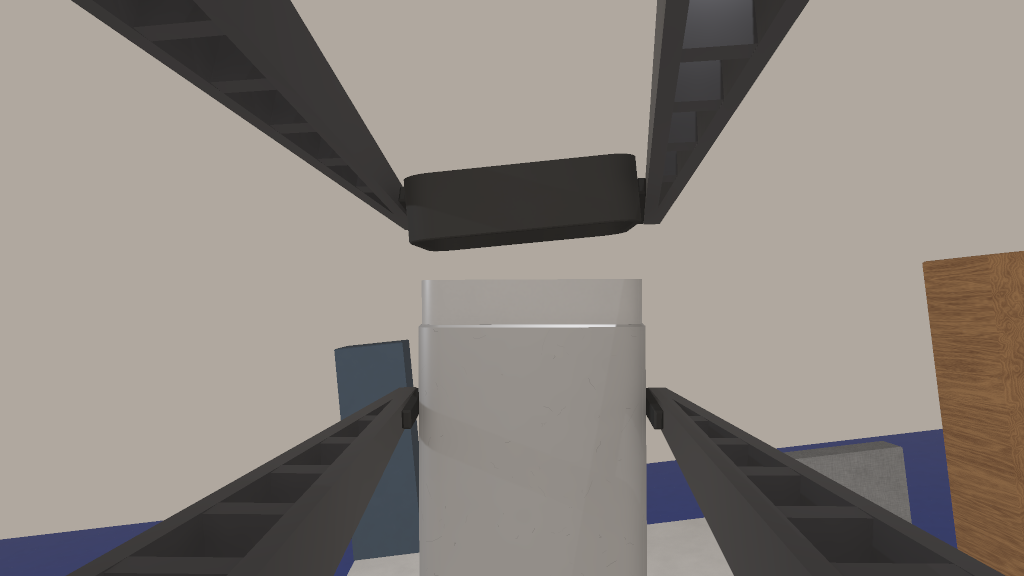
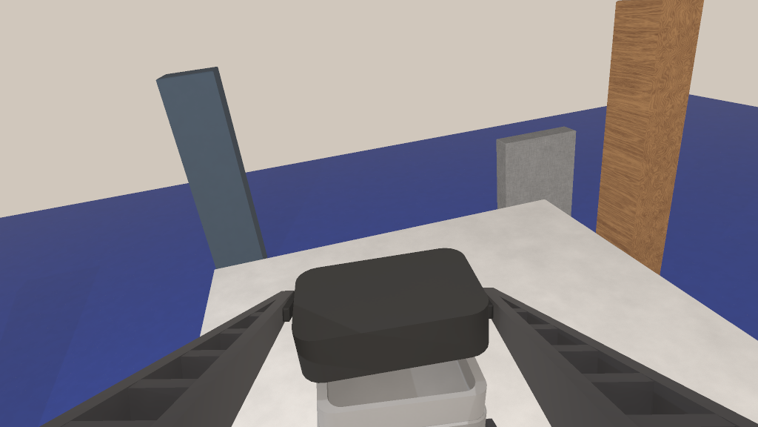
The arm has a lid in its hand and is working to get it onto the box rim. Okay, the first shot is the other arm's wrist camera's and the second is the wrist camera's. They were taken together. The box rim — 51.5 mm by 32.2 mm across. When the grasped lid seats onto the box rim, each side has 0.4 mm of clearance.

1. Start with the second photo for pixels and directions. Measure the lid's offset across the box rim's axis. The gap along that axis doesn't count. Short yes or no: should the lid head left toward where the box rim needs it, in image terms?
No

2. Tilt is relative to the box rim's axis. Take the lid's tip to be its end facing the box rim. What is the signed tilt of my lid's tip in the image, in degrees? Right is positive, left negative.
5.0°

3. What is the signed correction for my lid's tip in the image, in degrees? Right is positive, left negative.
-5.0°

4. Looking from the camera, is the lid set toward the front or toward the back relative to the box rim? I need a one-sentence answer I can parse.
It is set toward the back.

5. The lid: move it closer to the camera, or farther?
Closer

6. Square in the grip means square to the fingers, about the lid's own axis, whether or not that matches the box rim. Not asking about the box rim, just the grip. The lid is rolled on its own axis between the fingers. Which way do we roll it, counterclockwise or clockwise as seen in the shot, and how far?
Clockwise, 7.1°

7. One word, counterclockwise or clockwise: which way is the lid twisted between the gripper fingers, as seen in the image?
counterclockwise
